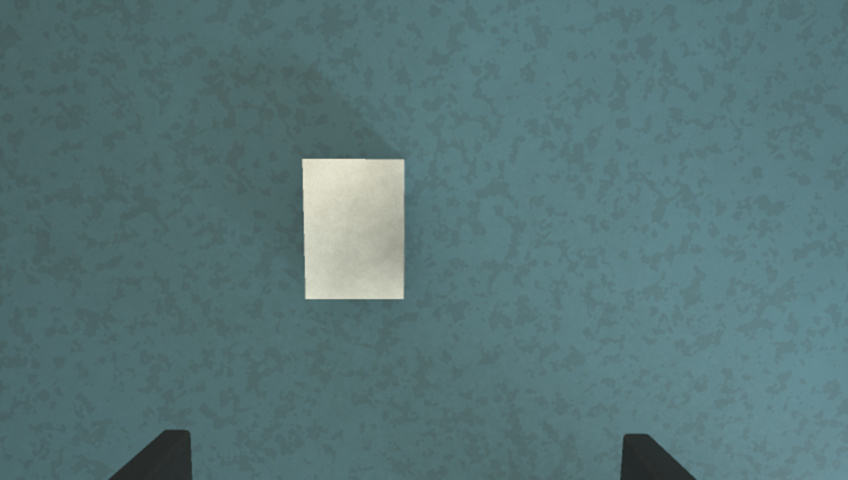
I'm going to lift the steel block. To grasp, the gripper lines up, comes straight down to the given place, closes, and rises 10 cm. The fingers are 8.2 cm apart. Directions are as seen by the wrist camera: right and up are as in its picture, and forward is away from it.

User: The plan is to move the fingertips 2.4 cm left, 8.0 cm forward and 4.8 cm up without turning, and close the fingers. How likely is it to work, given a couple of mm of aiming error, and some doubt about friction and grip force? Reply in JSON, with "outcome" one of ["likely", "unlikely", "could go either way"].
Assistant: {"outcome": "likely"}

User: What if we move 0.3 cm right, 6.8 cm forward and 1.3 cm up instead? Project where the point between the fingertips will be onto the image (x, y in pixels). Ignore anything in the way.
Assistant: (422, 335)

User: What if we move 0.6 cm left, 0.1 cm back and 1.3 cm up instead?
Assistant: (377, 397)

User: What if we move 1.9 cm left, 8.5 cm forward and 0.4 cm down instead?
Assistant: (360, 376)

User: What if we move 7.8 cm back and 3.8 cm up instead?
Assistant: (363, 338)

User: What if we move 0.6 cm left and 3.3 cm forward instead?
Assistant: (387, 410)

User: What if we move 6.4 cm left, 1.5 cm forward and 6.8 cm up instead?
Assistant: (117, 126)

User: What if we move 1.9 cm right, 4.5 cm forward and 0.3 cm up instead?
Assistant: (482, 385)

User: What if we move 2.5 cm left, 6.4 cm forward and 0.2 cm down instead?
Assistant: (334, 387)
